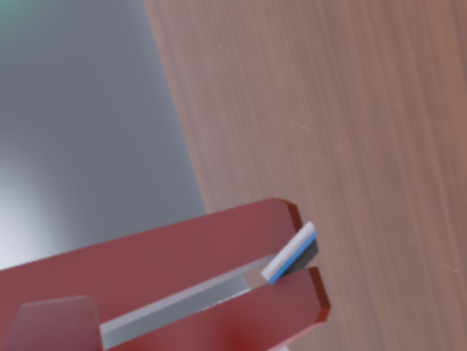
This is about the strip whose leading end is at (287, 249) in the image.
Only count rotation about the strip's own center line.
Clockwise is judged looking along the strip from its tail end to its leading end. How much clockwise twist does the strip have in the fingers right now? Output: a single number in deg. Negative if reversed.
27
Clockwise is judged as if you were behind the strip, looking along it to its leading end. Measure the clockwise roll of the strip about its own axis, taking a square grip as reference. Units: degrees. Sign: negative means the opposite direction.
27
